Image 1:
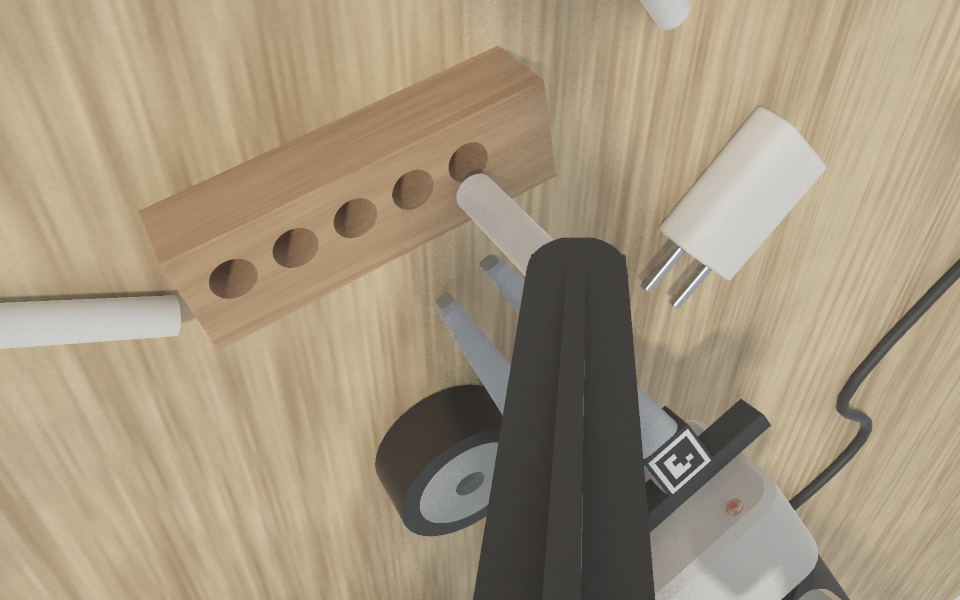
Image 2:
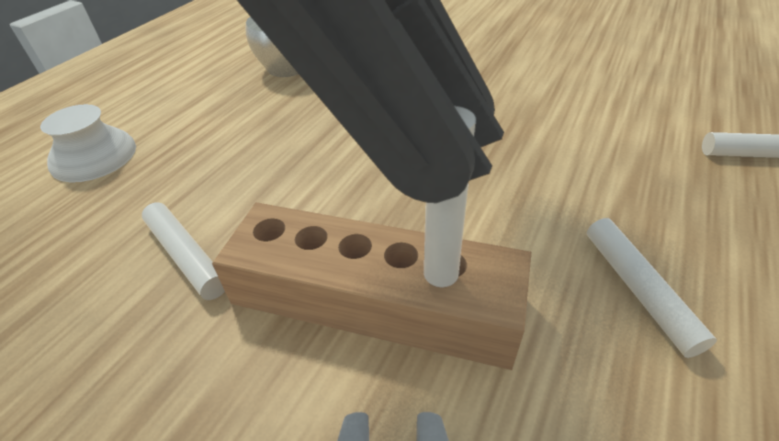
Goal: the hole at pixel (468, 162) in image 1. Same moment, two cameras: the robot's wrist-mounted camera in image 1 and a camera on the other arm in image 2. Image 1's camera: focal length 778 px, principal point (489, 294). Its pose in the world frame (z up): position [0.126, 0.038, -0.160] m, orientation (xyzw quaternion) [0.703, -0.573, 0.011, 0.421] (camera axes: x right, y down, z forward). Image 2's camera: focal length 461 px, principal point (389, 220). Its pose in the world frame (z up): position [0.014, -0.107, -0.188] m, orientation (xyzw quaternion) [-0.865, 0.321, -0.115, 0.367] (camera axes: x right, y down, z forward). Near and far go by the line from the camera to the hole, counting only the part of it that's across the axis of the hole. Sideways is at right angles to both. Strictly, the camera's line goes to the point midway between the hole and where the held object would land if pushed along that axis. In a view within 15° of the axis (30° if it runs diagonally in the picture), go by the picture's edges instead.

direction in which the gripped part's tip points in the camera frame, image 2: [0.04, 0.71, 0.70]
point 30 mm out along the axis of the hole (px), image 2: (457, 173)
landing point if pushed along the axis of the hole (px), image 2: (440, 279)
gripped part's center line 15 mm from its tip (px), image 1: (512, 230)
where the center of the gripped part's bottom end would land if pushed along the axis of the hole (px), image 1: (468, 185)
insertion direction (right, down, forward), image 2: [0.04, 0.71, 0.70]
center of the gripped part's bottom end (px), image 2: (441, 273)
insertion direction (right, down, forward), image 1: [-0.50, -0.58, 0.65]
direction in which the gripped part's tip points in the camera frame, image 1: [-0.50, -0.58, 0.65]
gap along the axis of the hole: 2.7 mm

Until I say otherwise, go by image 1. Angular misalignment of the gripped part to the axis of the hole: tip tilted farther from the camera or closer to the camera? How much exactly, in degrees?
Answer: 0.0 degrees
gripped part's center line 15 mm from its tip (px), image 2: (444, 230)
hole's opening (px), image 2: (449, 264)
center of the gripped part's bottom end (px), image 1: (474, 192)
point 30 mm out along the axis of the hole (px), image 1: (548, 241)

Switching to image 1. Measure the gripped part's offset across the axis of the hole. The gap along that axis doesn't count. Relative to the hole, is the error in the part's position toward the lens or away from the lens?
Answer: Away from the lens
